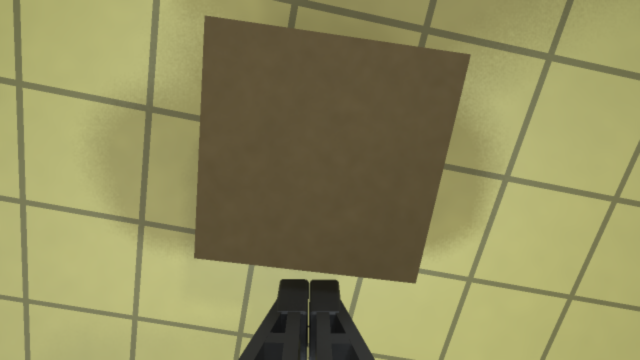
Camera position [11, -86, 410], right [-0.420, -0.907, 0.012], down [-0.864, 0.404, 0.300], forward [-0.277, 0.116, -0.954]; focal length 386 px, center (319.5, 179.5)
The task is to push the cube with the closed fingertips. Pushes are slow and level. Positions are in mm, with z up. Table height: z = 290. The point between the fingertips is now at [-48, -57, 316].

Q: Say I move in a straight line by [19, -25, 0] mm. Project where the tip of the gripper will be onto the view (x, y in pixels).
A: [365, 211]

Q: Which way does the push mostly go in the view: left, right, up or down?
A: up

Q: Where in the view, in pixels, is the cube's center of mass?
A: [320, 139]

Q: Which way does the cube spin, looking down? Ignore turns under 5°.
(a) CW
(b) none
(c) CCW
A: c

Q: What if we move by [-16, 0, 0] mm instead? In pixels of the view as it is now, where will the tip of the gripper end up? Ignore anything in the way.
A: [332, 345]

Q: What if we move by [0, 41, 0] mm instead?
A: [182, 353]
